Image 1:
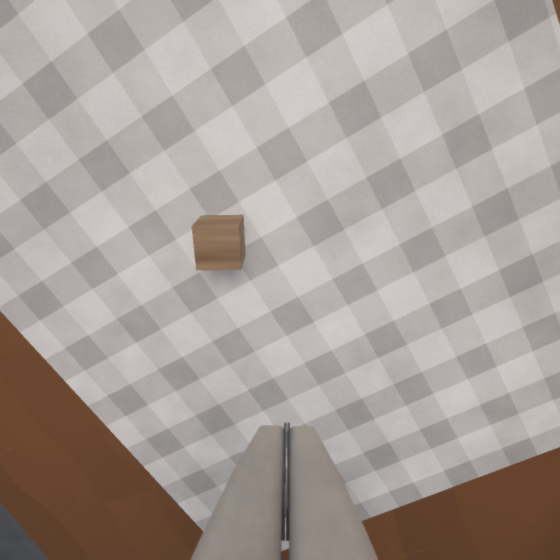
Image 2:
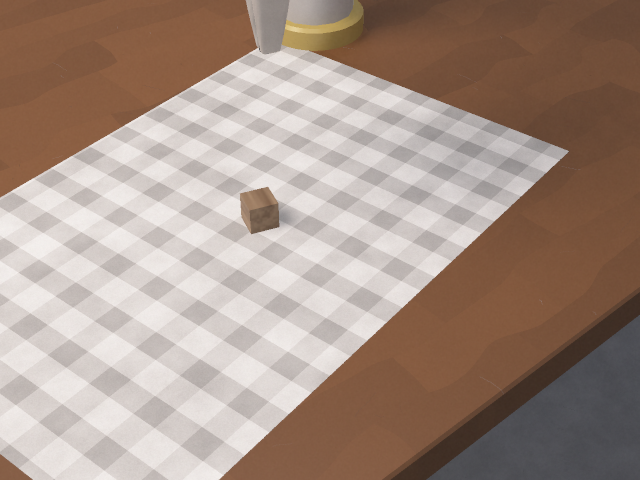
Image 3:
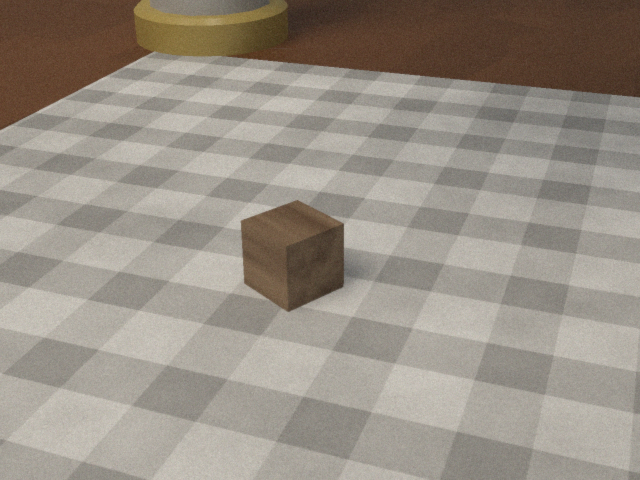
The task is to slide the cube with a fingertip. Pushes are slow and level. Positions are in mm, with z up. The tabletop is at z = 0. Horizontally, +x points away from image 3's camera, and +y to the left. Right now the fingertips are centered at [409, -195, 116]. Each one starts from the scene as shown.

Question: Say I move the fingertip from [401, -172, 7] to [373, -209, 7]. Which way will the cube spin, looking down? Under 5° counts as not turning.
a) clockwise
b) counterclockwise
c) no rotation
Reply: a

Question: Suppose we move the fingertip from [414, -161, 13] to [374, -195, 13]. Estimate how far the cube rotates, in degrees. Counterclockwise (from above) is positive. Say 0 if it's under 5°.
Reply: 0

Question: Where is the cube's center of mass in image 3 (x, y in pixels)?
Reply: [292, 254]

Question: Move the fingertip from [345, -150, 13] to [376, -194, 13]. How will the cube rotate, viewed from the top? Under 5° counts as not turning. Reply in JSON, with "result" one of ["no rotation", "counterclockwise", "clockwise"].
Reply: {"result": "clockwise"}

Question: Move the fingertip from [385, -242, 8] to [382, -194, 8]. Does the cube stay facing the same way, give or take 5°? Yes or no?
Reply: No

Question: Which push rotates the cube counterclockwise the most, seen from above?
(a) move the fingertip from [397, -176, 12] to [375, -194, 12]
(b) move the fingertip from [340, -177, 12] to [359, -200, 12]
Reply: (b)

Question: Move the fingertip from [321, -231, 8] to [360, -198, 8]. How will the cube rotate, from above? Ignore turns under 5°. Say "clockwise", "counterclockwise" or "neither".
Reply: clockwise
